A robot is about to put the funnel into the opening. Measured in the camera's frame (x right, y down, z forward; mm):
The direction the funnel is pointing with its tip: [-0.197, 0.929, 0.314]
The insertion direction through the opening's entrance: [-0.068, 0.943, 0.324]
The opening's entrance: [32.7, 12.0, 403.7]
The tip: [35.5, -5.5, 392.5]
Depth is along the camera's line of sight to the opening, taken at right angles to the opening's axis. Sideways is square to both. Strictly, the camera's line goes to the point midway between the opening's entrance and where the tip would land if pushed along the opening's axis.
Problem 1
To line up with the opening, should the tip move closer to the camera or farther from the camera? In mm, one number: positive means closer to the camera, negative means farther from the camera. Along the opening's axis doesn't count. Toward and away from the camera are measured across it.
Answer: -4.7

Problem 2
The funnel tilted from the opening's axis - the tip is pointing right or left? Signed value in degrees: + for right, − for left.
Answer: -7

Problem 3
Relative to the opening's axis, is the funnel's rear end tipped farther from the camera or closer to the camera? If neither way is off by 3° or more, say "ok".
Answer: ok

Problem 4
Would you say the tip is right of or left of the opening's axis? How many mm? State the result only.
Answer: right, 2.0 mm
